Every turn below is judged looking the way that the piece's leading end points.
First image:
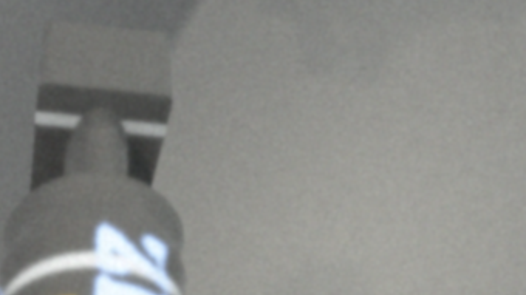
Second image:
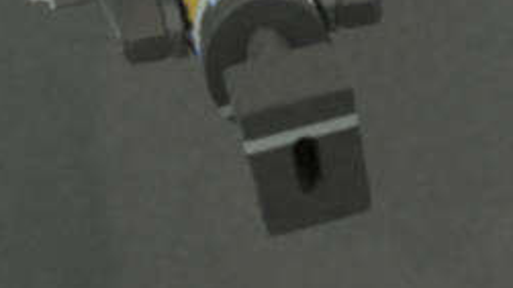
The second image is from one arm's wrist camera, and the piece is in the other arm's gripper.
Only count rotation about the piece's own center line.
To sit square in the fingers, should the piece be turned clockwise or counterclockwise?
counterclockwise
